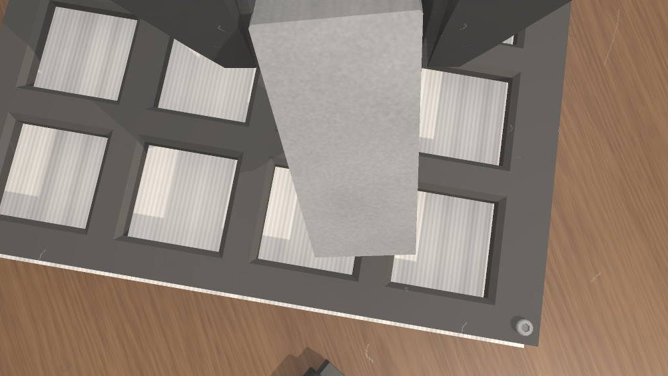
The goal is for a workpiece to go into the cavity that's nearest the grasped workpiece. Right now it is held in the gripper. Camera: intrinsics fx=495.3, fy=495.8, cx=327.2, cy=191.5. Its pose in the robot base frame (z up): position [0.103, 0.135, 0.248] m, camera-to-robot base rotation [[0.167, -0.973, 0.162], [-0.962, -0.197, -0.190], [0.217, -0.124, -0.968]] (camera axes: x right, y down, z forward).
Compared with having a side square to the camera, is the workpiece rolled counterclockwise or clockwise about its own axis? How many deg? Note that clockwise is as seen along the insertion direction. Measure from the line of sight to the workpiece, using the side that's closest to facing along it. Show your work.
Across its tip, its midline runs from x=319, y=217 to x=410, y=213
Square to the camera, that would run from x=318, y=220 to x=410, y=210
So it's rolled about 5° clockwise
So: clockwise, 5°
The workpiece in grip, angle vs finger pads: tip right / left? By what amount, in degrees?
right, 6°
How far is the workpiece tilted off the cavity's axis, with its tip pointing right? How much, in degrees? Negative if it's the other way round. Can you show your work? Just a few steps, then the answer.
Tip at x=364, y=215
50 mm back along its center line: x=349, y=85
If it were straight, that would be at x=387, y=186
The difference has a component of 33.9 px left
At about 4.8 px/mm, that's 33.9 / 4.8 = 7.1 mm
Its rear end leans asin(7.1 / 50) = 8° that way, so its tip points right
So: +8
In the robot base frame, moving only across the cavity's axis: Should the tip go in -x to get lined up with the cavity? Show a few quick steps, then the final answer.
Move right ≈ -15.6 mm, along [0.17, -0.97, 0.20]
Move down in the image ≈ -1.9 mm, along [-0.99, -0.16, 0.03]
x: -15.6 × 0.17 + -1.9 × -0.99 = -0.8 mm
So: yes
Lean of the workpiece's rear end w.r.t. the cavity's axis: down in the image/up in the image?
up
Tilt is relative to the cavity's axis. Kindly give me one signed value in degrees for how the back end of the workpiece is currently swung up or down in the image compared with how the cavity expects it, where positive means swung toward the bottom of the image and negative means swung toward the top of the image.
-28°
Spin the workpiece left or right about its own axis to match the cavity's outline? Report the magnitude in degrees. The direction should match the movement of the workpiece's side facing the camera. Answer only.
left, 9°
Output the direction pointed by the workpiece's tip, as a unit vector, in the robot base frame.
[-0.44, -0.39, -0.81]
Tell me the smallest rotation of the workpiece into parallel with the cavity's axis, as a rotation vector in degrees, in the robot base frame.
[13, -26, 5]
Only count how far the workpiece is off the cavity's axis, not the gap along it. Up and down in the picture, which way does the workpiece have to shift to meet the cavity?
Up
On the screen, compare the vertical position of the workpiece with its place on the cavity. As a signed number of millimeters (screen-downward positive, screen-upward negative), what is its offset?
+1.9 mm
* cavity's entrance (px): x=312, y=217
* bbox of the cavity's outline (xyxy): [255, 162, 368, 275]
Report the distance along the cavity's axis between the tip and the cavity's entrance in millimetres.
Can't tell exactly from nearly end-on: probably 20 to 38 mm. A side view would help.
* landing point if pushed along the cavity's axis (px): x=357, y=223
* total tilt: 29°
